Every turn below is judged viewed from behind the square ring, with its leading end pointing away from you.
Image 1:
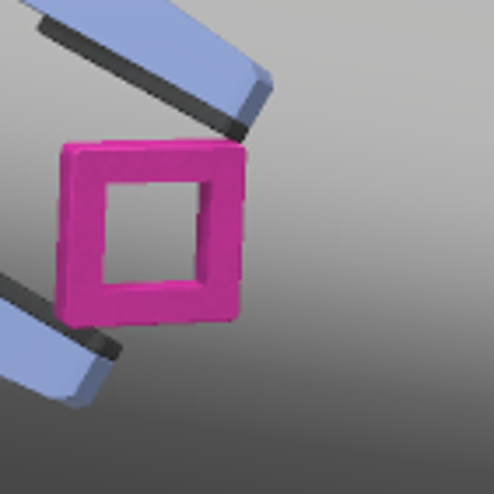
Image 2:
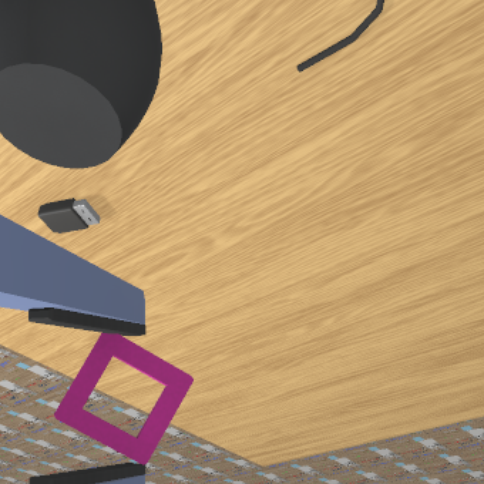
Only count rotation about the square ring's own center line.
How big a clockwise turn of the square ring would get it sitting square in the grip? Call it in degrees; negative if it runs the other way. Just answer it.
-29

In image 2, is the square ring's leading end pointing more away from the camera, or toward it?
away
